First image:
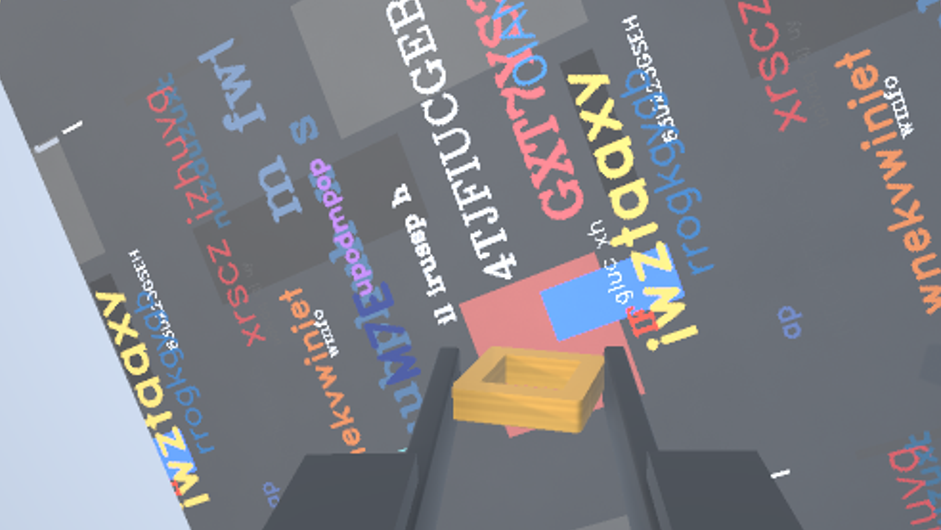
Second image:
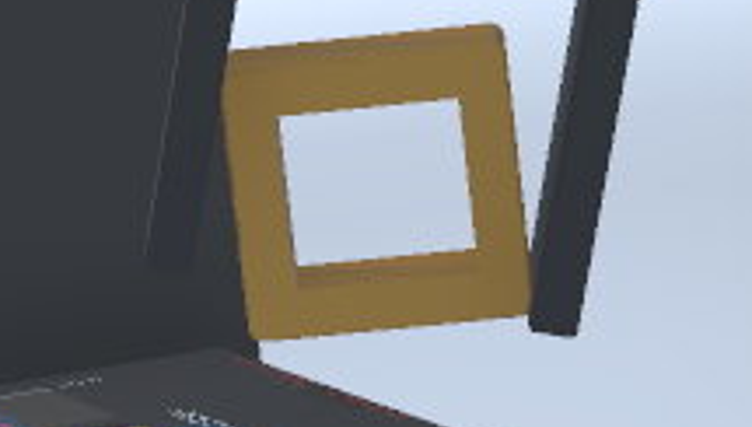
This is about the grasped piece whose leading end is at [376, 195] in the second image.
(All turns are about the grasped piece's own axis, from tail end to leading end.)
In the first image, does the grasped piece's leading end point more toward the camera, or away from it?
away
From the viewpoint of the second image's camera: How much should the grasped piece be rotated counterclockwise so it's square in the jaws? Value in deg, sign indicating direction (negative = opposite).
-15.8
